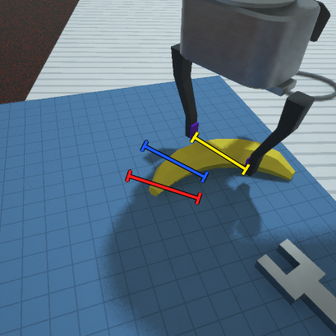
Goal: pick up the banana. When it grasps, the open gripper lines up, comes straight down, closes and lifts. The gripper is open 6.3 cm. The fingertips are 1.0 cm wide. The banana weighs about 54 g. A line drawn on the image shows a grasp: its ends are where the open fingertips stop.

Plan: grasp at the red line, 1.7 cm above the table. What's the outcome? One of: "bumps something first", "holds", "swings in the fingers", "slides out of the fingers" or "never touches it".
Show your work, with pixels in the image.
Open fingertips: (128, 175) and (198, 198)
Way in: clear.
Between the pads: nothing. They close 0.6 cm short of it.
Answer: never touches it
